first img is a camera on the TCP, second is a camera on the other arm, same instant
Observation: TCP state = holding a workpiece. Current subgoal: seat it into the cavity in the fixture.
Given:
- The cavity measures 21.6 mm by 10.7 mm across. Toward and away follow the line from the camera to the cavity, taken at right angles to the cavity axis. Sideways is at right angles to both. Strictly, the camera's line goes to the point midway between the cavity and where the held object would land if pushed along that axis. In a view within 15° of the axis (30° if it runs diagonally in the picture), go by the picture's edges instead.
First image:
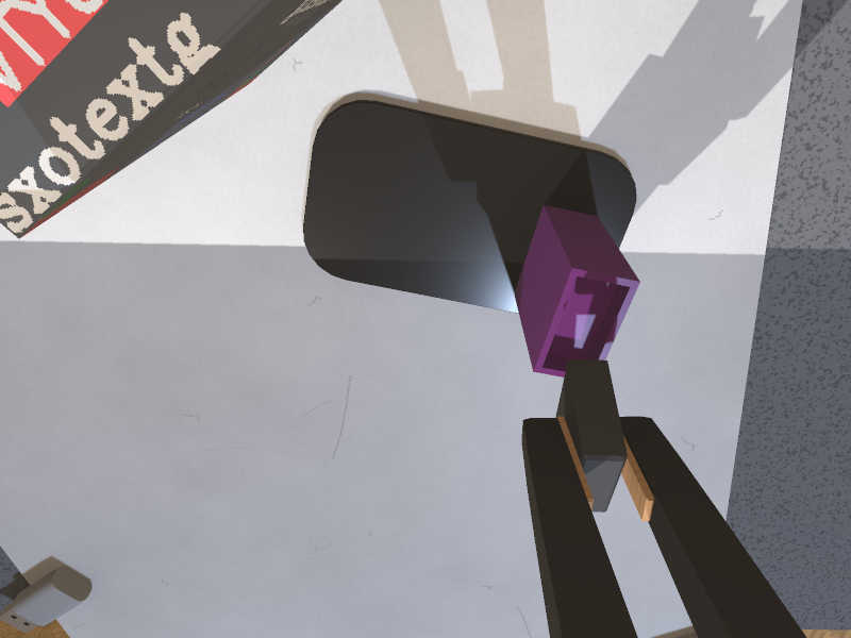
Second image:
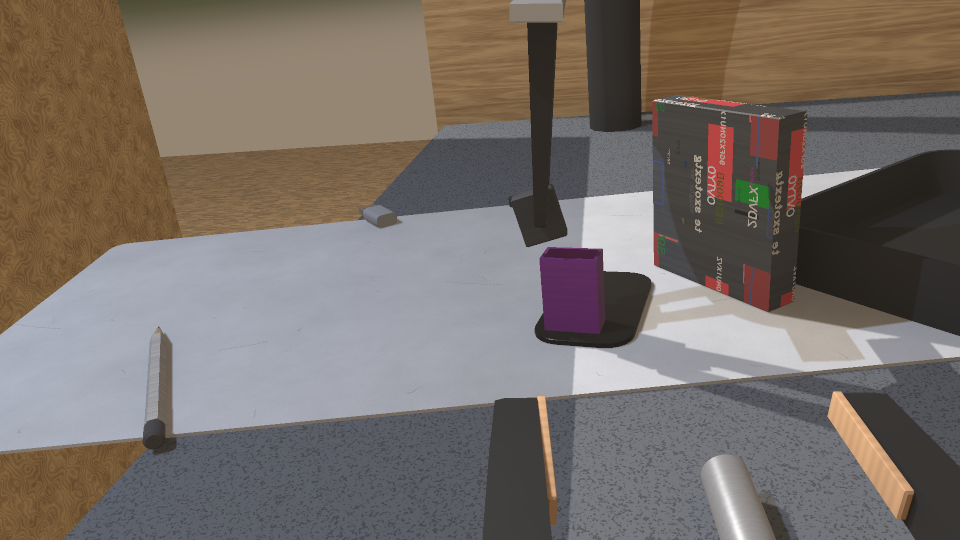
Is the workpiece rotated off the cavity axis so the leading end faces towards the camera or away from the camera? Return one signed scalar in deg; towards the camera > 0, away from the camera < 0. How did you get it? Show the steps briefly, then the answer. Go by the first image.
If it were straight, the workpiece would be seen about 39° from end-on
It's seen about 52° from end-on
Its tail end leans 52 - 39 = 13° away from the camera, so its leading end points towards the camera
Answer: 13
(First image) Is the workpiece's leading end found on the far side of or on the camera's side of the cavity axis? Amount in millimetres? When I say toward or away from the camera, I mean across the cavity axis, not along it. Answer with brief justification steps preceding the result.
The first image: leading end at [579, 388], cavity at [584, 328]
The second image: leading end at [547, 239], cavity at [571, 253]
Let g be the gap along the axis, d the offset away from the first image's camera, and s the offset to the right in the first image
s ≈ -4.9 mm
In the first image it looks 10.6 mm out along the axis: 0.56 g + 0.83 d + 0.03 s = 10.6
In the second image it looks 6.6 mm out along the axis: 0.93 g - 0.13 d - 0.34 s = 6.6
Solving: g = 6.5 mm, d = 8.6 mm
Answer: far side, 8.6 mm
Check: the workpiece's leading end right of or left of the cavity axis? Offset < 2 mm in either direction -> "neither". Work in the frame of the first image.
left
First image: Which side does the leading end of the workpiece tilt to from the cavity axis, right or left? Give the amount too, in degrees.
right, 8°
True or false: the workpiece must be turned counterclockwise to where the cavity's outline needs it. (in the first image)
False
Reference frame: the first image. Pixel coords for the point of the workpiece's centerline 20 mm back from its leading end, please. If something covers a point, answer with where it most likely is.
[594, 477]
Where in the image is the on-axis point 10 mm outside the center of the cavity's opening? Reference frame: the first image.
[596, 357]
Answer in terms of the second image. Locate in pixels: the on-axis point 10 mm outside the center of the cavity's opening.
[569, 231]
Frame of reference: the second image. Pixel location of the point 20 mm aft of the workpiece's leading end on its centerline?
[532, 196]
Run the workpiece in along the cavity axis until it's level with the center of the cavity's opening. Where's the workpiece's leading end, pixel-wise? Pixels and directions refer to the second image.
[548, 253]
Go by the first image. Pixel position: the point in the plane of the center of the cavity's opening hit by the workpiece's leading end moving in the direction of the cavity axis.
[573, 368]
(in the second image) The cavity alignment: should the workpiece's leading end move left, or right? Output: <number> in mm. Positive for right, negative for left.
9.7
